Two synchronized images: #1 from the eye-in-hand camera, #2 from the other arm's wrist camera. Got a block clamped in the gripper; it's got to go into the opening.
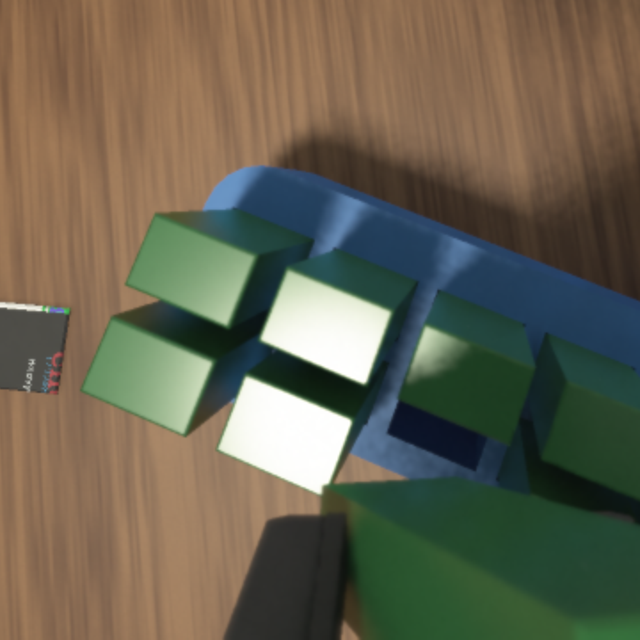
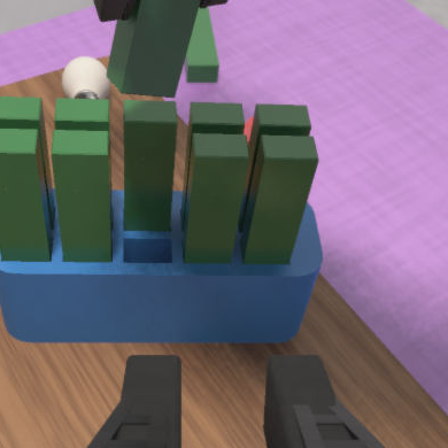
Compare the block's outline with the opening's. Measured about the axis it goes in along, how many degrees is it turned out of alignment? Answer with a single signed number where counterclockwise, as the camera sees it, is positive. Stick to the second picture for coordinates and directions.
+22 degrees
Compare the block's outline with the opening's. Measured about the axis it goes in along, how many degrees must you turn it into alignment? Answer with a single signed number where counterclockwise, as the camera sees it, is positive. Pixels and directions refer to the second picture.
-22 degrees
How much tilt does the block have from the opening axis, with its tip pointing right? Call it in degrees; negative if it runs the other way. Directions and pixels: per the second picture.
-12
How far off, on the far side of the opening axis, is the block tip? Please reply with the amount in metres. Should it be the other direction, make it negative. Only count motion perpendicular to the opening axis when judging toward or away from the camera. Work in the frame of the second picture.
-0.0001
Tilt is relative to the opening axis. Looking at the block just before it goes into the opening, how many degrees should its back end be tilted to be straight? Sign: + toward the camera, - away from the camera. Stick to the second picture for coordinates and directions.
+16°
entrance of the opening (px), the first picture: [441, 420]
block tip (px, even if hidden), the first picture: [390, 531]
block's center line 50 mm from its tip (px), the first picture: [514, 603]
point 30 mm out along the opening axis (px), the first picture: [434, 459]
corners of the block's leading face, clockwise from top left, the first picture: [323, 487], [453, 480], [456, 575], [322, 586]
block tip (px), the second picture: [140, 87]
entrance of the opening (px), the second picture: [147, 250]
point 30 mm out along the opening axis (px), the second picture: [149, 193]
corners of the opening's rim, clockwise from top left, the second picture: [123, 238], [171, 239], [172, 263], [123, 262]
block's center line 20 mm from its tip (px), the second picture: [156, 19]
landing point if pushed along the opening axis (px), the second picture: [137, 250]
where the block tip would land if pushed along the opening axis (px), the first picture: [423, 413]
